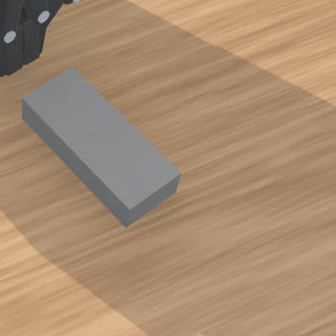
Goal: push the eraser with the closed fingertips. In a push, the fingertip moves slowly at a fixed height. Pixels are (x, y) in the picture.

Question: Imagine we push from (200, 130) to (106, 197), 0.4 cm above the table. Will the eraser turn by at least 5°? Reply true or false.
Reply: true
